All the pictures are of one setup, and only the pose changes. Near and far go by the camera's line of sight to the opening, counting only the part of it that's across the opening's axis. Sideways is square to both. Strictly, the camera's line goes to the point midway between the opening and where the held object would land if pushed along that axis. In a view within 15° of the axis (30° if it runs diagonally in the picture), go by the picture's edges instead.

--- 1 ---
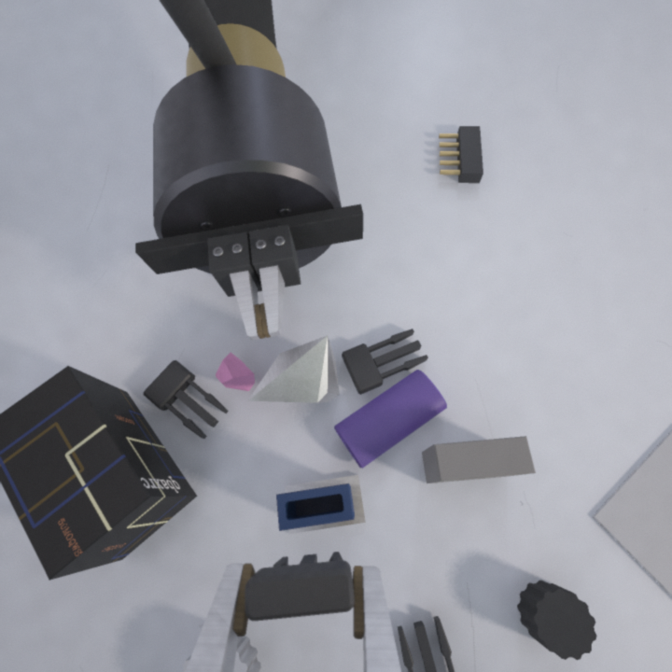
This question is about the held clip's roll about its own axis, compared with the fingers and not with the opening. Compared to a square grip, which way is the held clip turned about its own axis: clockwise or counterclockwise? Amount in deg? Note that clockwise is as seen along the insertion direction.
Counterclockwise, 6°
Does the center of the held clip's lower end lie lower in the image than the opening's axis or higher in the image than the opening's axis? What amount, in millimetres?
Lower, 17 mm
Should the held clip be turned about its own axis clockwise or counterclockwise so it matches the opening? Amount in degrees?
Counterclockwise, 3°
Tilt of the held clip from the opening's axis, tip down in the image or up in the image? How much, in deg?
0°
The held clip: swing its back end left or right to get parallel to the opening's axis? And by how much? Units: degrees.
Left, 2°
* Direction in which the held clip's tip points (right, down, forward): [0.01, 0.36, 0.93]

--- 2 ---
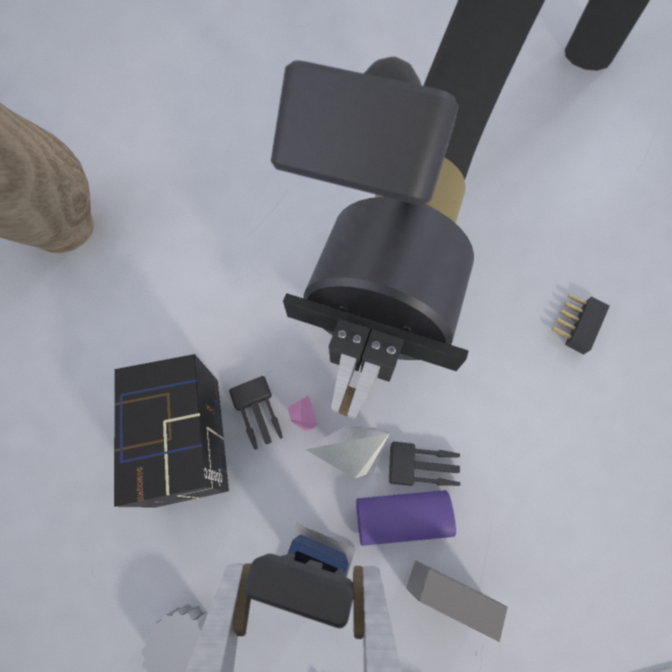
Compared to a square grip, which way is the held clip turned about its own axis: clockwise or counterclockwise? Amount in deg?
Clockwise, 14°
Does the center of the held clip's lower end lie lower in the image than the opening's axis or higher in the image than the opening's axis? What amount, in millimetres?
Higher, 5 mm
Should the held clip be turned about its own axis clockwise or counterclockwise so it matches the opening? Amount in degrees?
Clockwise, 6°
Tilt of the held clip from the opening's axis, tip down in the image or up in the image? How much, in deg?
Down, 1°
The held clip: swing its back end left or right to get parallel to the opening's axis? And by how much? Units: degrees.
Right, 3°
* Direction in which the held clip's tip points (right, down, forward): [0.04, 0.42, 0.91]

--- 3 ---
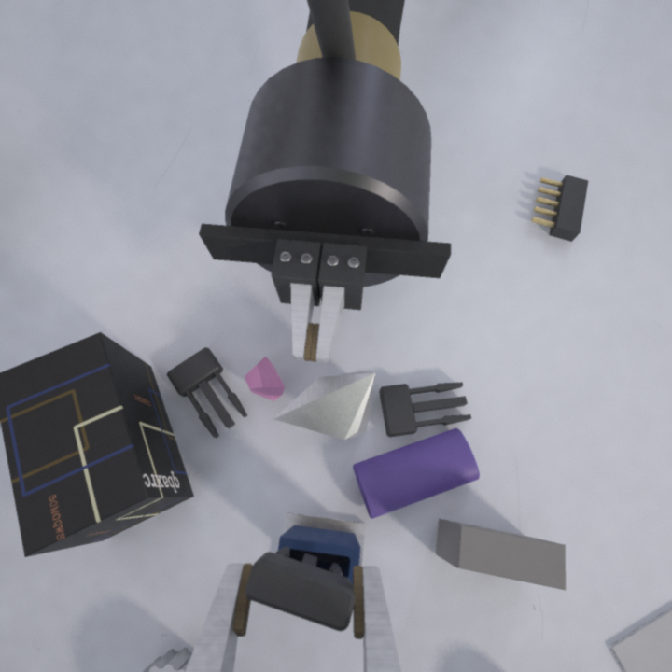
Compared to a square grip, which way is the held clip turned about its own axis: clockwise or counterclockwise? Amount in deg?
Clockwise, 16°
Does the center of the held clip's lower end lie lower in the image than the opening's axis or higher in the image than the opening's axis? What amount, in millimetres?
0 mm
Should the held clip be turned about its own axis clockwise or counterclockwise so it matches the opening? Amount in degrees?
Counterclockwise, 10°
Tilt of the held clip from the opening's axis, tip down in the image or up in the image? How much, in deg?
0°
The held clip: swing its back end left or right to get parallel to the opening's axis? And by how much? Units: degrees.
Left, 1°
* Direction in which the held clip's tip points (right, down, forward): [-0.01, 0.36, 0.93]

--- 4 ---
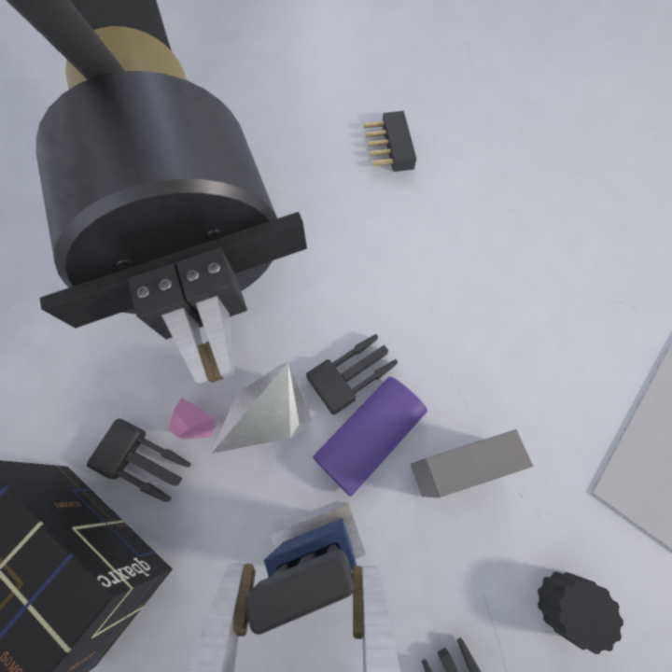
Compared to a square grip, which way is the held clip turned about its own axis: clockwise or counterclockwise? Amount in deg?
Counterclockwise, 21°
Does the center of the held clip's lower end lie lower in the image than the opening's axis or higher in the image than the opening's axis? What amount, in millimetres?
0 mm
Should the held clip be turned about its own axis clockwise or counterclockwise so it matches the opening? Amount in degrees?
0°
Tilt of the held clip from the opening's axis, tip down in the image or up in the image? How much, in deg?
0°
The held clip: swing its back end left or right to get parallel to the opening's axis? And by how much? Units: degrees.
0°
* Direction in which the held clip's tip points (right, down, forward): [0.01, 0.36, 0.93]

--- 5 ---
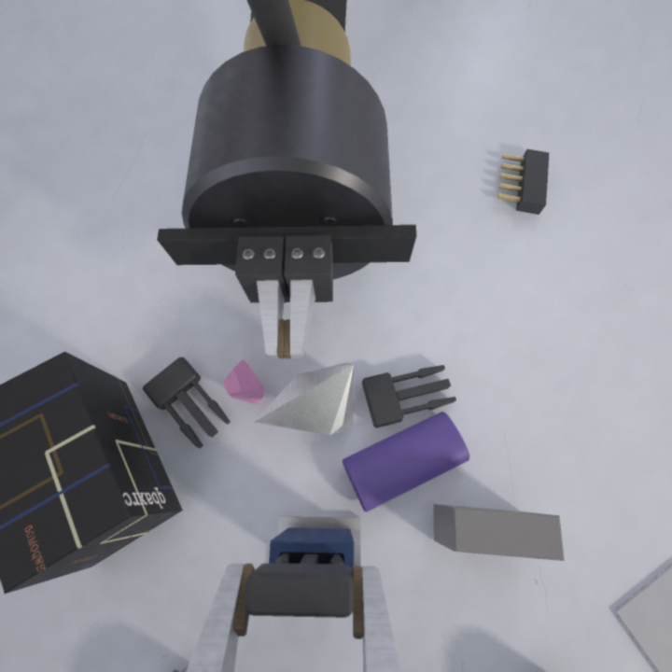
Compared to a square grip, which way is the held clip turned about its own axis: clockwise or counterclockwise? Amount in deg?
0°
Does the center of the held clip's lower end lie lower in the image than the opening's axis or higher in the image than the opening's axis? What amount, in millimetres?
0 mm
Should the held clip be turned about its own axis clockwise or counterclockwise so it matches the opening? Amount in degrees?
0°
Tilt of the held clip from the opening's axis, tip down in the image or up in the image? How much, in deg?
0°
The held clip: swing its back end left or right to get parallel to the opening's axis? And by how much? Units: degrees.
0°
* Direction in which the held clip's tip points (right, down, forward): [0.01, 0.36, 0.93]

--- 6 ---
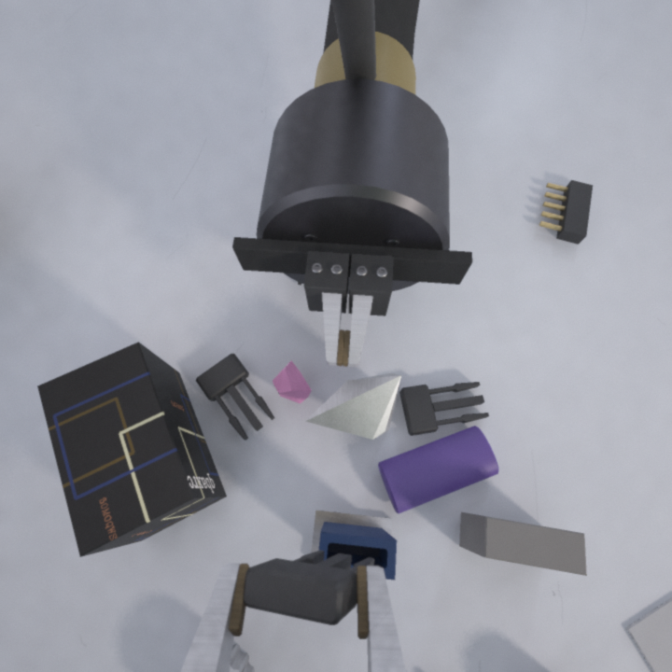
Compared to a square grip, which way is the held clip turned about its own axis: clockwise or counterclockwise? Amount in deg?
Clockwise, 4°
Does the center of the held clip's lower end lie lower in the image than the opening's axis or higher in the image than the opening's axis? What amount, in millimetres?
0 mm
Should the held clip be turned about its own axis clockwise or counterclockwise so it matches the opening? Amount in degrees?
Clockwise, 1°
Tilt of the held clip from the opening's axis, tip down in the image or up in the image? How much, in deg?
0°
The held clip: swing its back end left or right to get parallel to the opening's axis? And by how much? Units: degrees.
Right, 19°
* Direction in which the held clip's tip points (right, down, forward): [0.32, 0.33, 0.89]

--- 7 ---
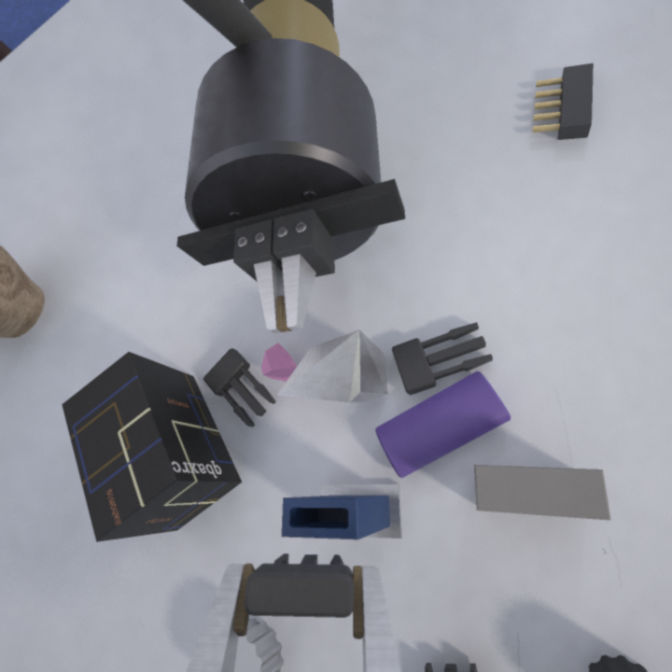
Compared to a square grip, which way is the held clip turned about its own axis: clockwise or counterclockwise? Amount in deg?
0°
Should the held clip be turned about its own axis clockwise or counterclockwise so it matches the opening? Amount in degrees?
Counterclockwise, 1°
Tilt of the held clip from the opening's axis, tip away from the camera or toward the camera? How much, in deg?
Away, 18°
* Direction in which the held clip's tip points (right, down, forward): [0.01, 0.36, 0.93]

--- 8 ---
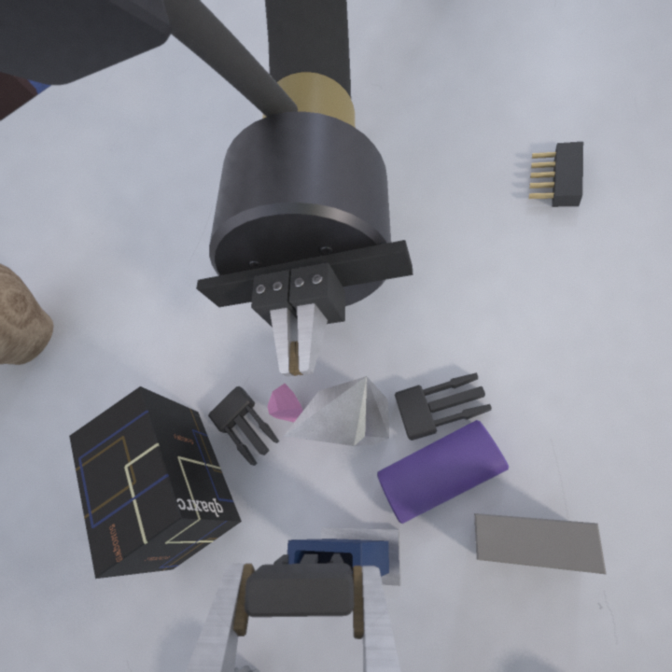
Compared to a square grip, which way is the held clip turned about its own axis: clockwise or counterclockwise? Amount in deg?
Counterclockwise, 2°
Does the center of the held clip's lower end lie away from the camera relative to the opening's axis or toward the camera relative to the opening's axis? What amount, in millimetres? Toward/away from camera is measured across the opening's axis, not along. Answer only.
0 mm
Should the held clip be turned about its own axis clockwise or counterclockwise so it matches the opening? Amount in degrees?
Clockwise, 2°
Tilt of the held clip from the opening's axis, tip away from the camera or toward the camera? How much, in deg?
Away, 16°
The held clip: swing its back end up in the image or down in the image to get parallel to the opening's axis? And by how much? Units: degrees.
Up, 8°
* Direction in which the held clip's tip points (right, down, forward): [0.01, 0.36, 0.93]
